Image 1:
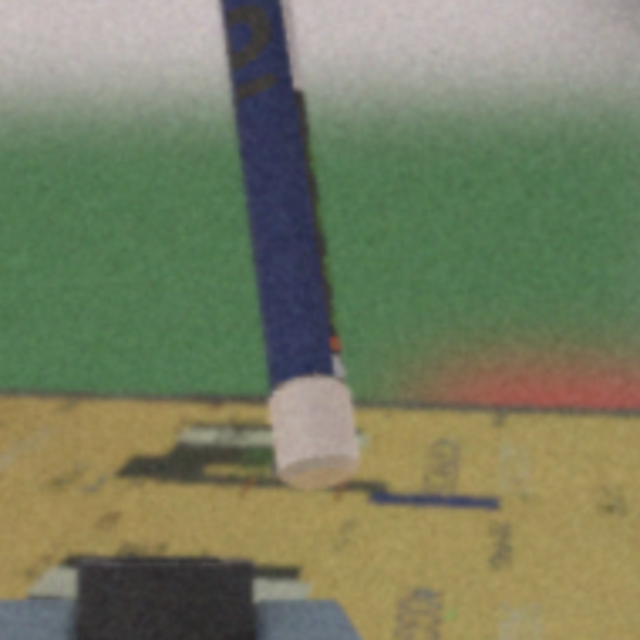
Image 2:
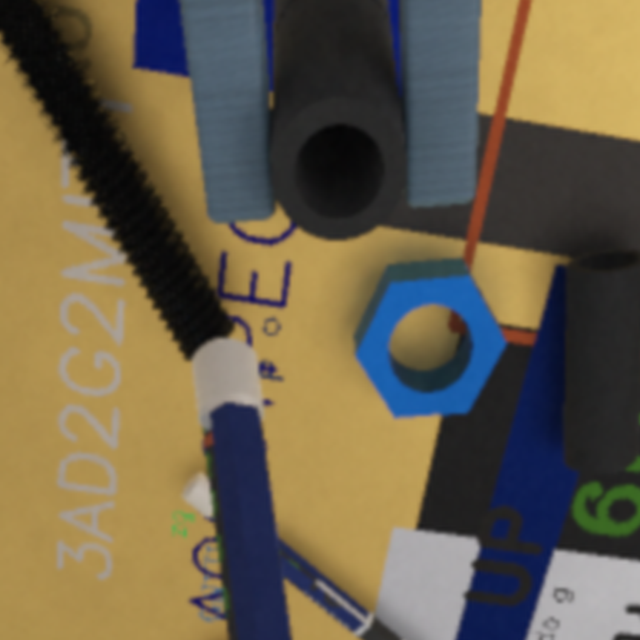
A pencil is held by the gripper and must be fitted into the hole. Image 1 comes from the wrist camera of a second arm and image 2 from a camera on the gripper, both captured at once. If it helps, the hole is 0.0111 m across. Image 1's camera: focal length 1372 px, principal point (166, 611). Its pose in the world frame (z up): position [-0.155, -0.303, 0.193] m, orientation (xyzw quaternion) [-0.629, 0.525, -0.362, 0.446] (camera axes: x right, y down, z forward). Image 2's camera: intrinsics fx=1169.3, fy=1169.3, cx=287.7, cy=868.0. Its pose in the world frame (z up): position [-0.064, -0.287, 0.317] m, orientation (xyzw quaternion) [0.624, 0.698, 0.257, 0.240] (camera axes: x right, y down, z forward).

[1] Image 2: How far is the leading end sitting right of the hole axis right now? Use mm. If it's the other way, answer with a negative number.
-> -15
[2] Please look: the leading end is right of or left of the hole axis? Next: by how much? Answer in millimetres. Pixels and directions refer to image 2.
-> 15 mm left
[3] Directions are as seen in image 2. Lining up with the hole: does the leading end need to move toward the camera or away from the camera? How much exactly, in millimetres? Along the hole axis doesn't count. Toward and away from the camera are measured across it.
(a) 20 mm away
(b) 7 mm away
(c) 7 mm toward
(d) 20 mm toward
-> d
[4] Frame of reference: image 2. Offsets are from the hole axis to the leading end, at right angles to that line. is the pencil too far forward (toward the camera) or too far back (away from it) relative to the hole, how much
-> too far back, 20 mm
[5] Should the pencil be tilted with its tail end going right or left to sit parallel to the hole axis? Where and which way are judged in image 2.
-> left
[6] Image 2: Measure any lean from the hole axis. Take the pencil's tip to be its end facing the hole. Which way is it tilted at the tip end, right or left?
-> left
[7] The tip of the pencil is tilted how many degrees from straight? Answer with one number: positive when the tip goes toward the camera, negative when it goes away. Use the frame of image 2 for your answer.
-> +19°
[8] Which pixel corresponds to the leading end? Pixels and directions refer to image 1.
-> (320, 478)
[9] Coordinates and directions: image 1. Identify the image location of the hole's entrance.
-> (165, 560)
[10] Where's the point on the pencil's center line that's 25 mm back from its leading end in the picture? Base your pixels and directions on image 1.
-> (291, 265)
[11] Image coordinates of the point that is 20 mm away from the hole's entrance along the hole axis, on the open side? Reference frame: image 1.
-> (164, 343)
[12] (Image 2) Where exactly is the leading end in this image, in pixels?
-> (223, 356)
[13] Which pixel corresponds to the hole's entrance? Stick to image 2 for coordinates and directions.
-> (339, 172)
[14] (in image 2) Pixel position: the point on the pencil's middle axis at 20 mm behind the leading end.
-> (240, 487)
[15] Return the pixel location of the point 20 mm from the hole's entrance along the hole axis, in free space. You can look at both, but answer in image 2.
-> (343, 259)
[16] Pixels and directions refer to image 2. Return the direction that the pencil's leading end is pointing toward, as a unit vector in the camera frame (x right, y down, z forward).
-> [-0.12, -0.96, 0.27]
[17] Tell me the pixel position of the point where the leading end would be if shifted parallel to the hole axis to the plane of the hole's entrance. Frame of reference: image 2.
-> (225, 323)
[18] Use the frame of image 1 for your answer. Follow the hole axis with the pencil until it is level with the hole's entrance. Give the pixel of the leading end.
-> (320, 549)
